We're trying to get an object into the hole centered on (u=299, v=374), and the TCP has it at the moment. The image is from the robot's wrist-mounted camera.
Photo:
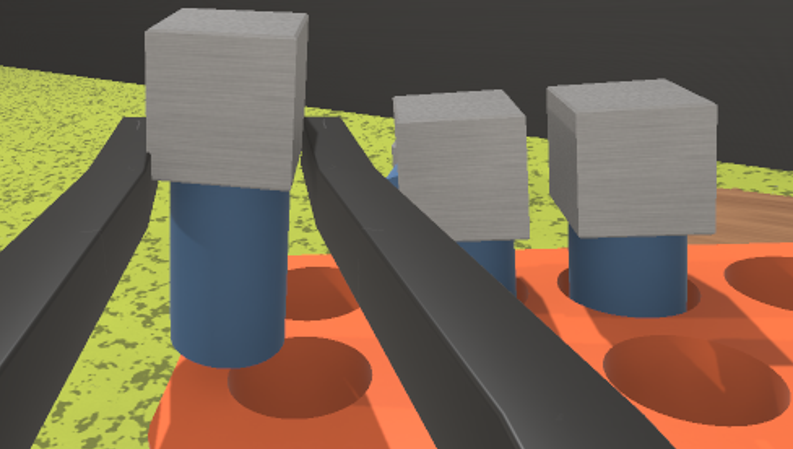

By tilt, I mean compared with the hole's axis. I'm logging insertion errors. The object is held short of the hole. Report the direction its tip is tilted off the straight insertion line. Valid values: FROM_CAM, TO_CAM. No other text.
FROM_CAM
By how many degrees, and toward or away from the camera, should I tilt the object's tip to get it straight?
4 degrees, toward the camera.
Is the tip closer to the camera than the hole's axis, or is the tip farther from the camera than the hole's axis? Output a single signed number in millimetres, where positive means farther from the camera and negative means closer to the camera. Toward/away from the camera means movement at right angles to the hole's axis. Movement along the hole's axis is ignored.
5.9
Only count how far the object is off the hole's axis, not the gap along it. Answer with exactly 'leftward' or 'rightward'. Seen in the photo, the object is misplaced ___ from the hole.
leftward
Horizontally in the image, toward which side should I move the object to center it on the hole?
The right.
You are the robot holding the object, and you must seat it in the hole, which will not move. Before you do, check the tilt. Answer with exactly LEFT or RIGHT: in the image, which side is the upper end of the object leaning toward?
RIGHT
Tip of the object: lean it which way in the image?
Right
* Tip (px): (227, 333)
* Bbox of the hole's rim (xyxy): [227, 336, 371, 418]
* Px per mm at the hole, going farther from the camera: 3.0
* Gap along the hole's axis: 6.5 mm
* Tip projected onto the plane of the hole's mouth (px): (231, 364)
